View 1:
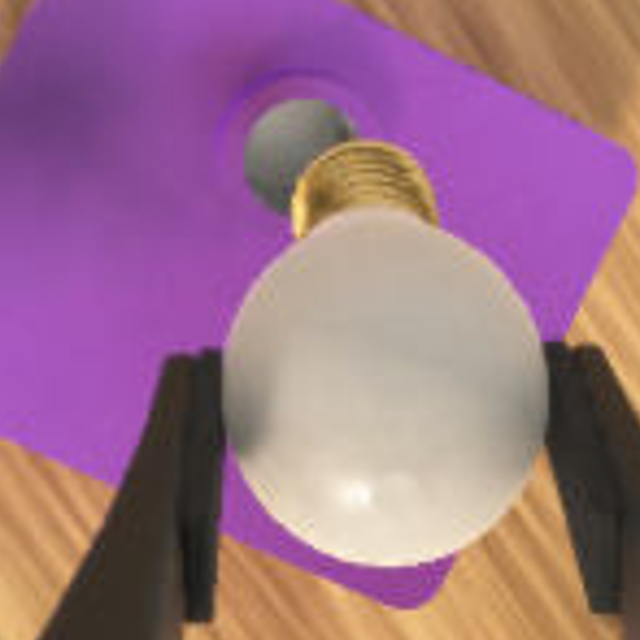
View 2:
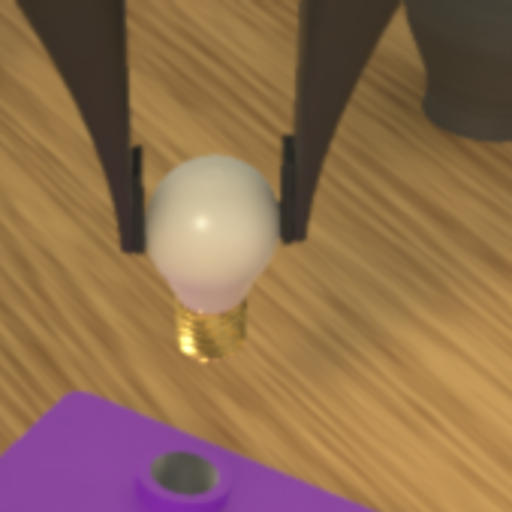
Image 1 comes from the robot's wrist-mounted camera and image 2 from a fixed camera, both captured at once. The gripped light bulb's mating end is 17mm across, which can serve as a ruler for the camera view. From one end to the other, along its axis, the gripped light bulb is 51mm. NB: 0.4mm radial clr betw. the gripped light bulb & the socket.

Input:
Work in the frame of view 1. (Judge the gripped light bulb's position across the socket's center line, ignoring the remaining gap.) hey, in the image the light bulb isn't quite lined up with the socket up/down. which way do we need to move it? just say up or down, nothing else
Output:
down
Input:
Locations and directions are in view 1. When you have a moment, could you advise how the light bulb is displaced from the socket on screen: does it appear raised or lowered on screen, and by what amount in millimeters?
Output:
Raised, 4.0 mm
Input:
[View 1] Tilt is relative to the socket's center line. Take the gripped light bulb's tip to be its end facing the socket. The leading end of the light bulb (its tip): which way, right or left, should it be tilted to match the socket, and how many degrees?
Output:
Left, 9.3°
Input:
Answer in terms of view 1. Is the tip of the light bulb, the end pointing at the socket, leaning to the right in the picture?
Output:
Yes
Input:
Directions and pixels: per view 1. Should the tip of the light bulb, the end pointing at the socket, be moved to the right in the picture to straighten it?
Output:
No
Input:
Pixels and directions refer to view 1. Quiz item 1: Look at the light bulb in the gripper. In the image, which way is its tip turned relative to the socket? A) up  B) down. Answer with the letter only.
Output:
A
